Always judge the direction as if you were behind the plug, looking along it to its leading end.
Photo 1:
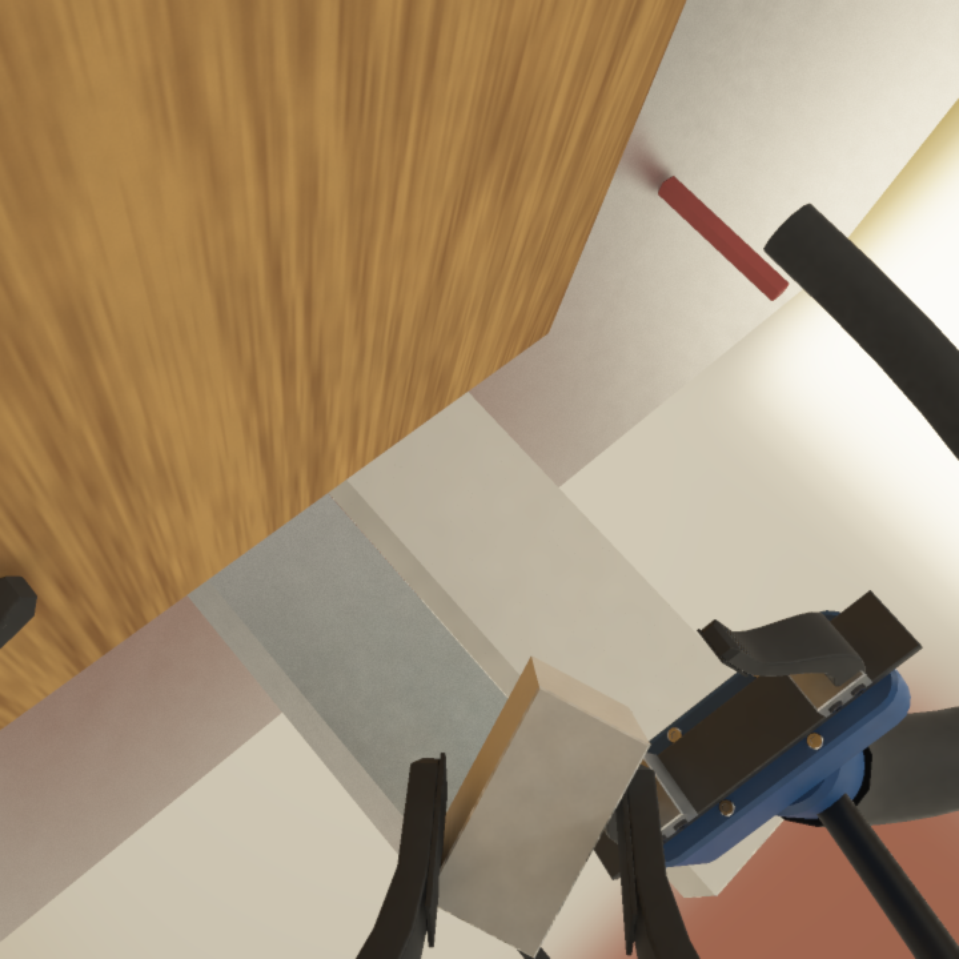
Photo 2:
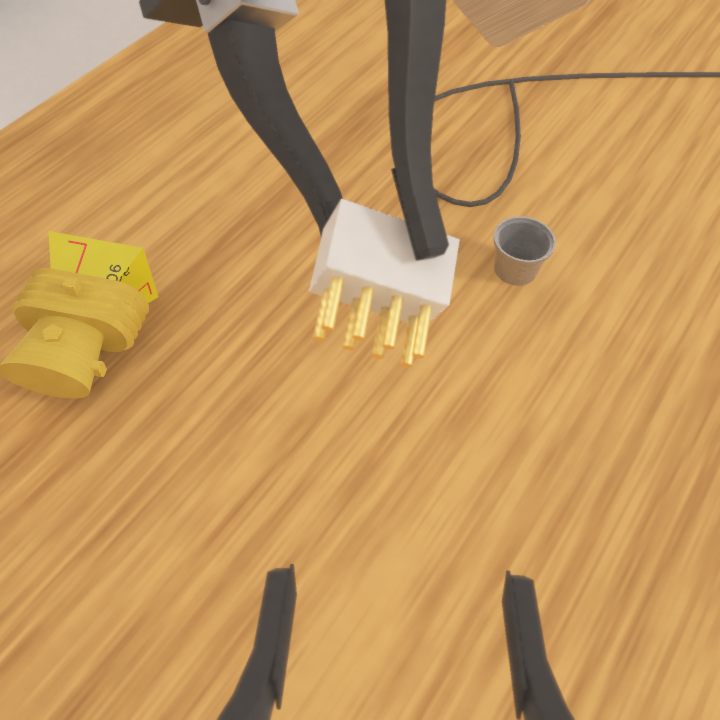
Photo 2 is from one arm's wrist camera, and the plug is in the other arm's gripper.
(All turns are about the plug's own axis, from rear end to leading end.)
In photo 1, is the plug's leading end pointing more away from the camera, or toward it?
away

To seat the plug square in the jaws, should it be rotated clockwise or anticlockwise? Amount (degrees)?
27.2° anticlockwise

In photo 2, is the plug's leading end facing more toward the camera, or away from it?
toward

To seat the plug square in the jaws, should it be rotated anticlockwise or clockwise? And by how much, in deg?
27.2° anticlockwise
